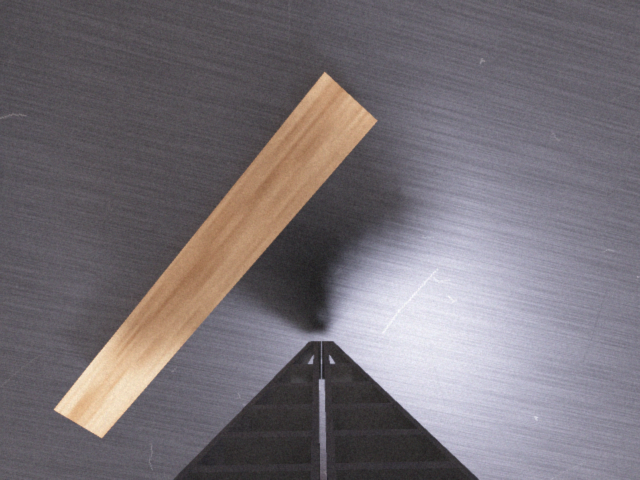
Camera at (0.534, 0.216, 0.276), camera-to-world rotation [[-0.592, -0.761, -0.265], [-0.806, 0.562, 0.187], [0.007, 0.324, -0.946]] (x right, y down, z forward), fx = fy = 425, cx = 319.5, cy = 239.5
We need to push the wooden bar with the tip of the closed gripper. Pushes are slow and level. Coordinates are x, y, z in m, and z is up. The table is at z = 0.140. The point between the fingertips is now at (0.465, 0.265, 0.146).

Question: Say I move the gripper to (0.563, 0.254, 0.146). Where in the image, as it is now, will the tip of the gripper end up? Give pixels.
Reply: (152, 90)

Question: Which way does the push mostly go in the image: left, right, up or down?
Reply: up

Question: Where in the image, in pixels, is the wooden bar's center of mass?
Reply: (206, 266)

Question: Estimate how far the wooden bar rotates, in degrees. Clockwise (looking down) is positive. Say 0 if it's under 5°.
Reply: -41
